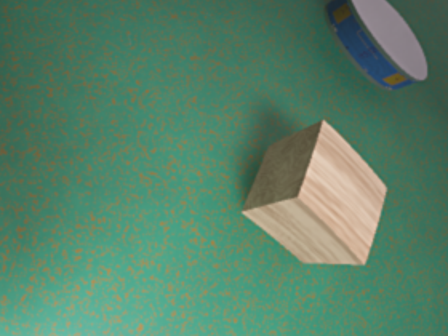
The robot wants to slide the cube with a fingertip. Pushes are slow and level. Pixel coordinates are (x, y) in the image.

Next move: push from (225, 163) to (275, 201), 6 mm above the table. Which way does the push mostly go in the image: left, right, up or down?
right

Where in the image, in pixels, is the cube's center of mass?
(315, 197)

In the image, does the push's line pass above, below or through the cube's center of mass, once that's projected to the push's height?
Below it

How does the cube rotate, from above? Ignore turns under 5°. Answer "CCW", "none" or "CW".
CCW
